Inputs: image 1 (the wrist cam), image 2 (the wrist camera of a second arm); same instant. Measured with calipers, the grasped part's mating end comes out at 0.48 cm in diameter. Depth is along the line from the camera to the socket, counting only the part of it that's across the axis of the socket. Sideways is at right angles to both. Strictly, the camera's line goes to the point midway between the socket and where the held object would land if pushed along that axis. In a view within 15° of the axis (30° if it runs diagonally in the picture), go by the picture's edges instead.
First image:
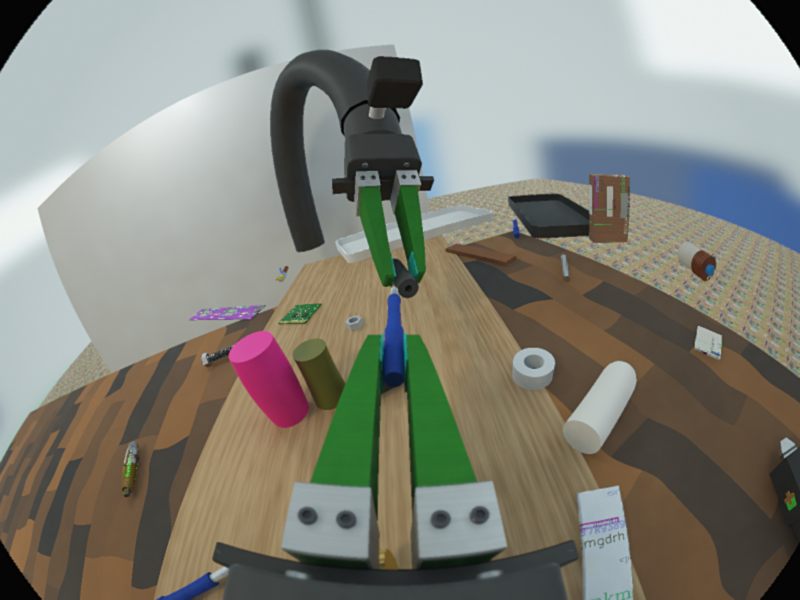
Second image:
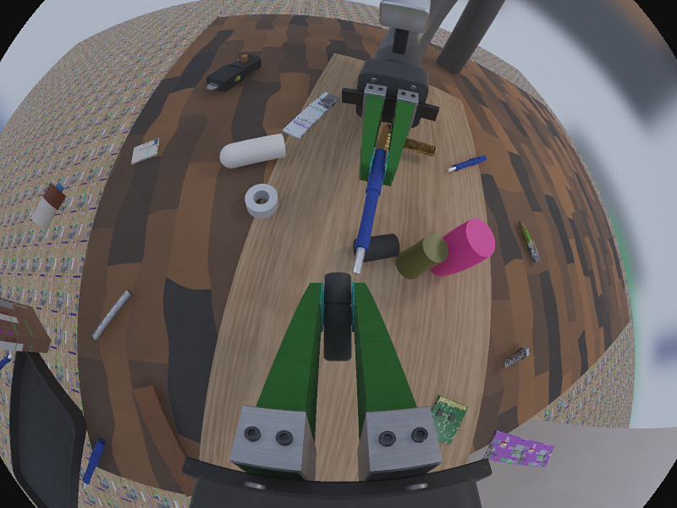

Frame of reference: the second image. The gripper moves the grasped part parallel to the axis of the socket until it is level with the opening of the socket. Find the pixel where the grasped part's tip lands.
(356, 275)

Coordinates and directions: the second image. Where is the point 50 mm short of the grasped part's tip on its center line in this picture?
(372, 195)

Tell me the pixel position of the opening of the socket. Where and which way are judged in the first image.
(408, 288)

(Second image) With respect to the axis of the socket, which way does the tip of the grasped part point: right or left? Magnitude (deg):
Left, 13 deg

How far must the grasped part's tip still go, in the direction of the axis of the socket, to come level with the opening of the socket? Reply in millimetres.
1 mm

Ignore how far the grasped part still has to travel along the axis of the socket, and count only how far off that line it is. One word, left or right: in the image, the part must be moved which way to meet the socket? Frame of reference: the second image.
left

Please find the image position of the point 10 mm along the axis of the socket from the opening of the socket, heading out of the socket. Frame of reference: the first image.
(412, 295)

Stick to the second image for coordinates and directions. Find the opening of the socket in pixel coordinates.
(337, 275)

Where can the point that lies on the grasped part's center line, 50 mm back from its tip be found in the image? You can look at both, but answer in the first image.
(394, 329)

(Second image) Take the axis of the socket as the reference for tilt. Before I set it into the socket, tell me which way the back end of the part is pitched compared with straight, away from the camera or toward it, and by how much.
Toward the camera by 2°

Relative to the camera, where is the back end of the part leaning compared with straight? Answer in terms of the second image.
Toward the camera

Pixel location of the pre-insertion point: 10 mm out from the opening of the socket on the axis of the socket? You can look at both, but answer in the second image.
(337, 258)

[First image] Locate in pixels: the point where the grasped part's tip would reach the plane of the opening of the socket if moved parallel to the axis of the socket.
(393, 289)

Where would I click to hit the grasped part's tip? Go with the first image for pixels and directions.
(394, 290)

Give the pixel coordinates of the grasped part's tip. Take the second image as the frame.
(356, 273)

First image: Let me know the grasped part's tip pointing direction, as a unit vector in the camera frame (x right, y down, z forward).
[-0.02, -0.43, 0.90]

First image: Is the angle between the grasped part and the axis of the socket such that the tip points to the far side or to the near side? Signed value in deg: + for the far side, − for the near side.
8

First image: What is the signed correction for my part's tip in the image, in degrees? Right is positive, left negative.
-10°
